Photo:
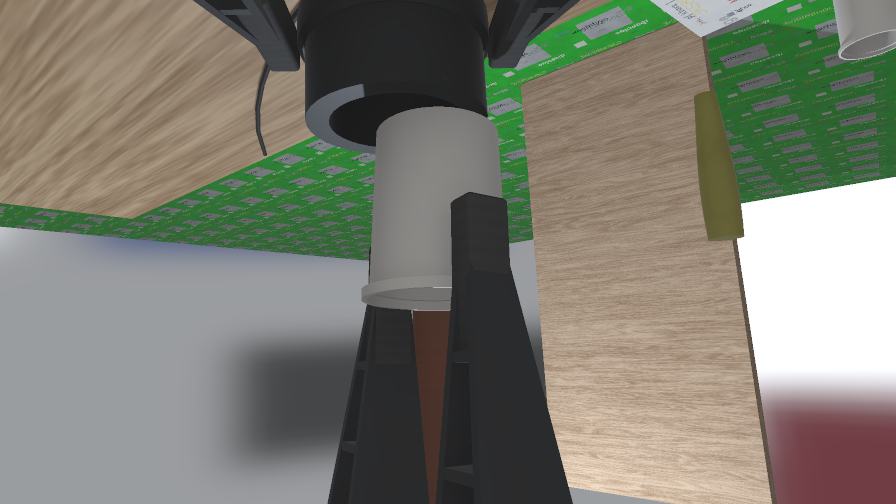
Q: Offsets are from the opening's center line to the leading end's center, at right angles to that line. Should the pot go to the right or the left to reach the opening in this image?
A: The left
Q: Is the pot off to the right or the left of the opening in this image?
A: The right
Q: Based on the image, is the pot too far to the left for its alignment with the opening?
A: No
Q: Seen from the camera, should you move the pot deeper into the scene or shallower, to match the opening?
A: Shallower
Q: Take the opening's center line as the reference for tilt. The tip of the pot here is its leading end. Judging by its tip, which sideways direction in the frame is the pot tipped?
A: Right
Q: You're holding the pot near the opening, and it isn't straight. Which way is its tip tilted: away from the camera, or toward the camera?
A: away
